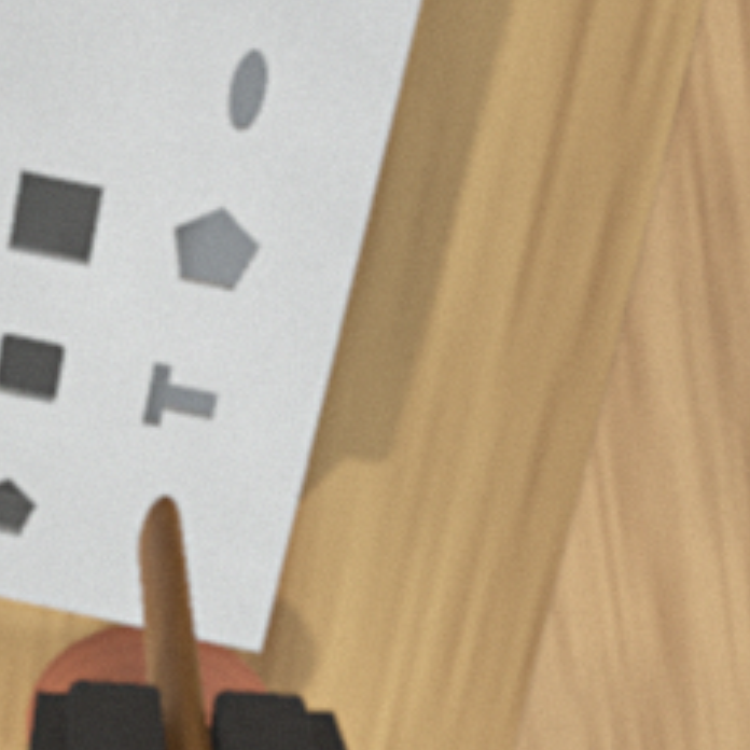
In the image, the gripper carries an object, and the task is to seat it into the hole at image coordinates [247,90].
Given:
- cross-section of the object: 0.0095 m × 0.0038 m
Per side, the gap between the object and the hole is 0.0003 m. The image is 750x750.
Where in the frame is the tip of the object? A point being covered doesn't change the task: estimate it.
(159, 540)

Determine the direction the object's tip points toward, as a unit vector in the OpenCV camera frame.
[0.01, -0.47, 0.88]

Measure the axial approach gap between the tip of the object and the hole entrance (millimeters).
87.9

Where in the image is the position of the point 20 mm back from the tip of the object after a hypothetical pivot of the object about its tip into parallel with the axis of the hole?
(136, 658)

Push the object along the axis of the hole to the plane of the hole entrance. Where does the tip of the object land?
(226, 206)

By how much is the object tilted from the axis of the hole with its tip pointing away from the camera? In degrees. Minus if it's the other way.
0

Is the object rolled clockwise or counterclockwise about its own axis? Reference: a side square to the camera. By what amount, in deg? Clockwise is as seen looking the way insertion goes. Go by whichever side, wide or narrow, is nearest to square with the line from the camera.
11° clockwise

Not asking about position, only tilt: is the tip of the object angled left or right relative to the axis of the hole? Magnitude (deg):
8° left

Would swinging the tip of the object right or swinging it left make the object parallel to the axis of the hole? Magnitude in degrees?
8° right

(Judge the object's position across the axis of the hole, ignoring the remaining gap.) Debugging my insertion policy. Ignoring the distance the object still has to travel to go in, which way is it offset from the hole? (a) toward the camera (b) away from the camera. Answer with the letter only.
b

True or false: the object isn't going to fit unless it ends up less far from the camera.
True

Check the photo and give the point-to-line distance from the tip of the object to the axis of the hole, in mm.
14.6
